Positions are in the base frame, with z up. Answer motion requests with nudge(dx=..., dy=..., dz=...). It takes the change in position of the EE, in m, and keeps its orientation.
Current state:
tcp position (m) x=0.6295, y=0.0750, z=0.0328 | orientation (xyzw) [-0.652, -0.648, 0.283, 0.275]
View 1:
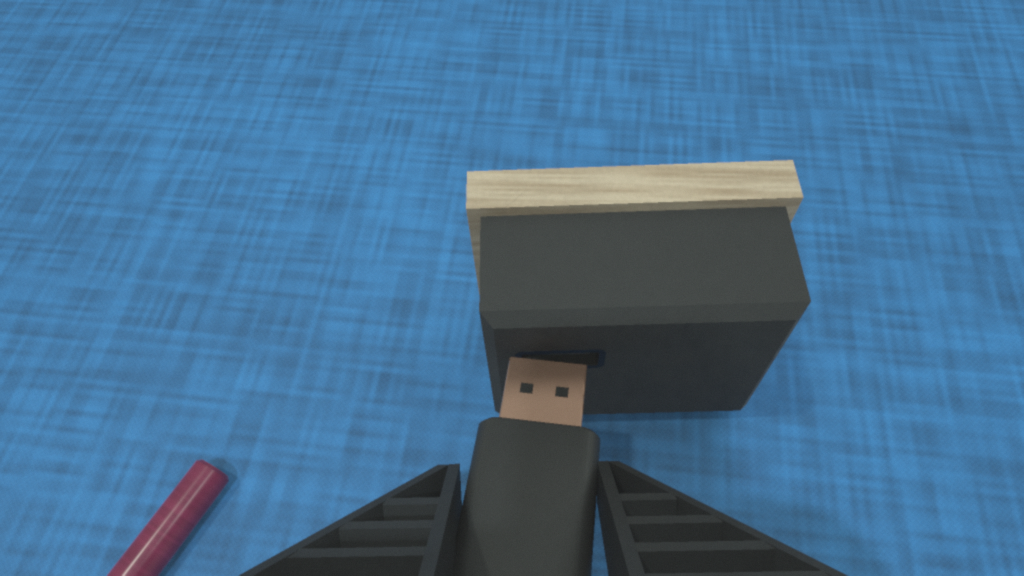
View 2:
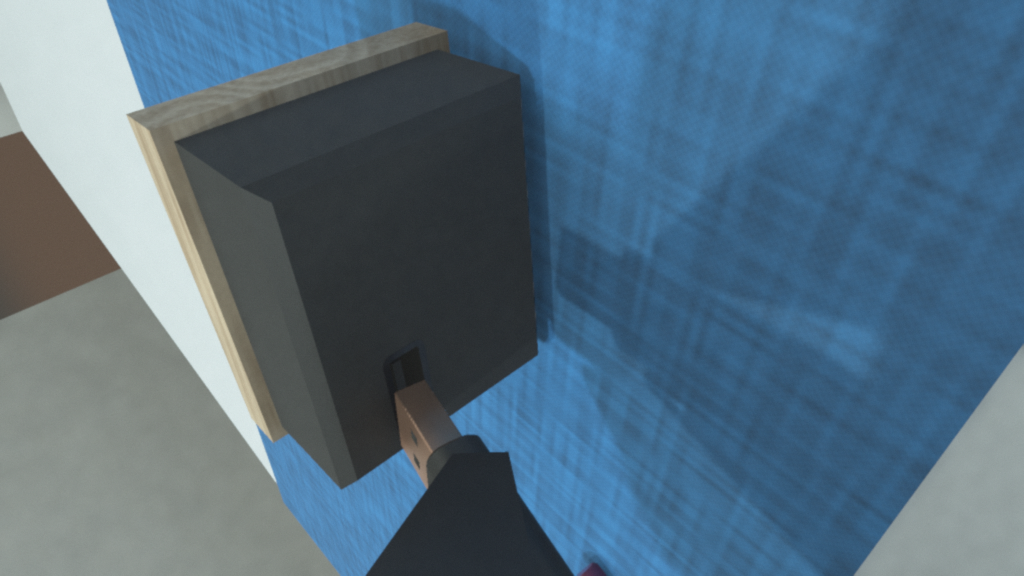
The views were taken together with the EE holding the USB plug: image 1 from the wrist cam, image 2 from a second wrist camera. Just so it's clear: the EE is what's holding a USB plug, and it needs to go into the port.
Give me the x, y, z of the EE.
x=0.6295, y=0.0750, z=0.0328
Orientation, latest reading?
[-0.652, -0.648, 0.283, 0.275]
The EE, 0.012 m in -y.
nudge(dx=0.0000, dy=-0.0120, dz=0.0000)
